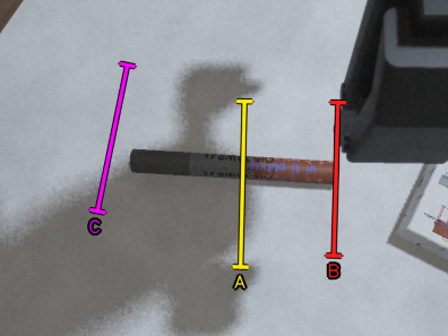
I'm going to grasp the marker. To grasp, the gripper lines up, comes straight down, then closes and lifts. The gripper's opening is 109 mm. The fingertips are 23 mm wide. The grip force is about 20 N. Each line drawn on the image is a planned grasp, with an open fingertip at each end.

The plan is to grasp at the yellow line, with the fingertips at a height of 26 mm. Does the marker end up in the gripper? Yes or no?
No
